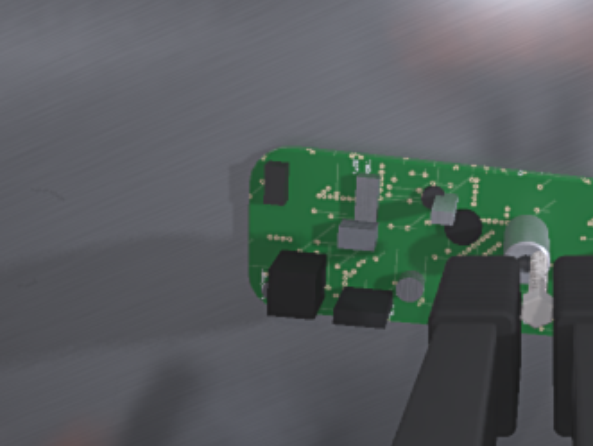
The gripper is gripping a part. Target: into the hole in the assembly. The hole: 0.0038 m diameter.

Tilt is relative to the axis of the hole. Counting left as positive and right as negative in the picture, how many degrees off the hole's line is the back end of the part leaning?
2°

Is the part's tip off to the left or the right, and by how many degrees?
The right, 2°

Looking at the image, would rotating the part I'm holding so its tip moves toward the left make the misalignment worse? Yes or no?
No

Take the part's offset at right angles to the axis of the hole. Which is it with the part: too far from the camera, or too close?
Too close to the camera, 4.8 mm.

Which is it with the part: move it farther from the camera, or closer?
Move it farther from the camera, 4.8 mm.

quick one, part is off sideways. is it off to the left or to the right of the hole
to the right

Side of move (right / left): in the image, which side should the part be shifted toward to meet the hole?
Left

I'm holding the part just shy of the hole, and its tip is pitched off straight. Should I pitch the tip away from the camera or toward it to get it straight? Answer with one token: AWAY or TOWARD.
TOWARD
